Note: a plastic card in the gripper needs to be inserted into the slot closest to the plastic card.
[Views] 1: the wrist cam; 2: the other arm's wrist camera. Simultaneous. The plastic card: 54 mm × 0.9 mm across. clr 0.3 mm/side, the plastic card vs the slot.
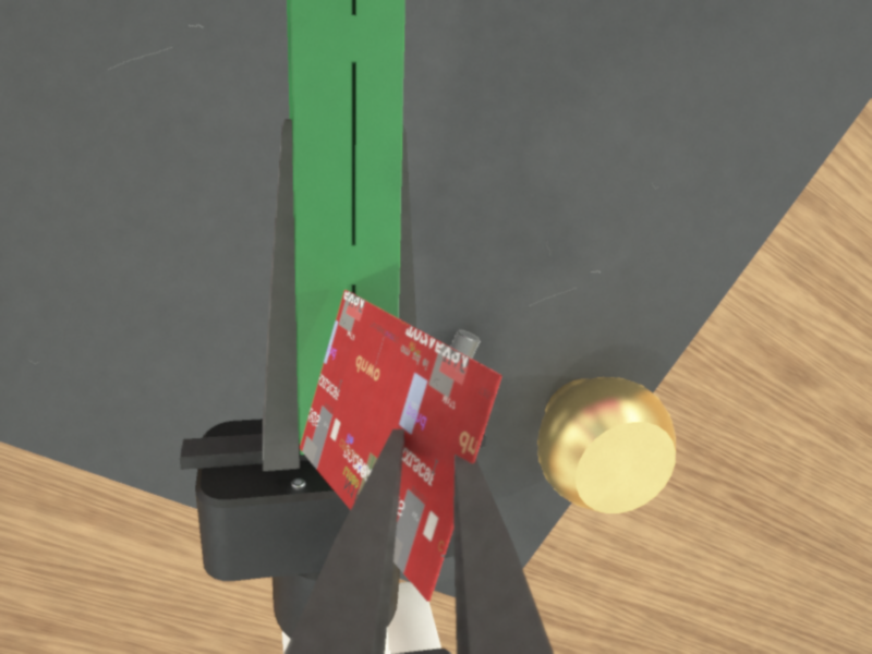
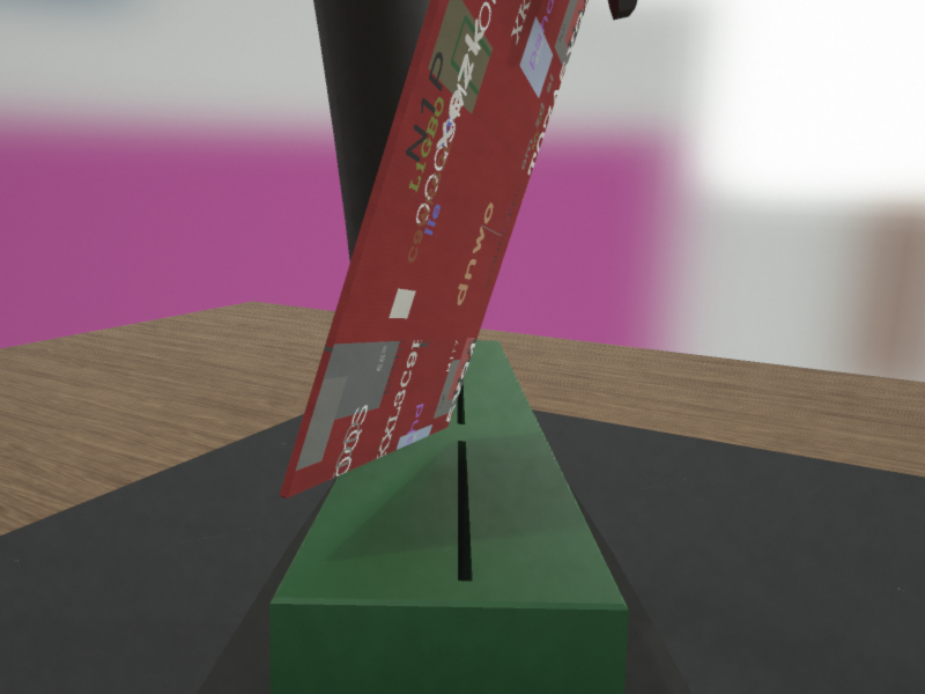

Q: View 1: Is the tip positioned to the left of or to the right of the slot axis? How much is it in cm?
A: 1.0 cm left
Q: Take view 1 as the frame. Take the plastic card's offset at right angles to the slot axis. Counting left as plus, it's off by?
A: 10 mm
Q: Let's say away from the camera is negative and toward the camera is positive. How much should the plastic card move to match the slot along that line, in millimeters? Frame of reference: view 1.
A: -3 mm
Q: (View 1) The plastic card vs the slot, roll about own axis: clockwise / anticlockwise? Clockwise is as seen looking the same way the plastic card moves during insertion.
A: Clockwise
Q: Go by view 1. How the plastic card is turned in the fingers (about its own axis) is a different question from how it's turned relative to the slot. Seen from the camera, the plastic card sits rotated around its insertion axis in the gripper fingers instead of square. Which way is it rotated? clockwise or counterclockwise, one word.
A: clockwise
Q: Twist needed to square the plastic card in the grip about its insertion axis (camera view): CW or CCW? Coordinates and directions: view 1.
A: CCW
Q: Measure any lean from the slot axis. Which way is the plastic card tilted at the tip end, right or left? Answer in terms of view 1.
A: Left
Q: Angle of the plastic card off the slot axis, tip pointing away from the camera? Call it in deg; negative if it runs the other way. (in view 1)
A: -4
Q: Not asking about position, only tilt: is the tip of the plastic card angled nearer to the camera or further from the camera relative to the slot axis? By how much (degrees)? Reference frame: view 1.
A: 4° nearer
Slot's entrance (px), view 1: (353, 364)
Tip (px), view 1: (322, 370)
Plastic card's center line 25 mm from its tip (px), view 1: (353, 396)
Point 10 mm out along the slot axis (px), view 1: (357, 374)
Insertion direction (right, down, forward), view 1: [-0.23, -0.28, 0.93]
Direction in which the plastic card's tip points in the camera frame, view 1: [-0.50, -0.26, 0.83]
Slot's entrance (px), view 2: (463, 491)
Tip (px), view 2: (385, 453)
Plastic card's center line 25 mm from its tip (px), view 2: (442, 275)
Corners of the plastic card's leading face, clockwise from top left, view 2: (286, 493), (440, 427), (445, 429), (293, 496)
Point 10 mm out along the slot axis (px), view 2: (464, 419)
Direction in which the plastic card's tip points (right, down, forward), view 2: [-0.31, 0.94, 0.11]
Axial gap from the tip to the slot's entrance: 0.5 cm
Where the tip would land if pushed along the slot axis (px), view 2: (385, 489)
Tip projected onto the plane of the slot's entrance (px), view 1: (321, 364)
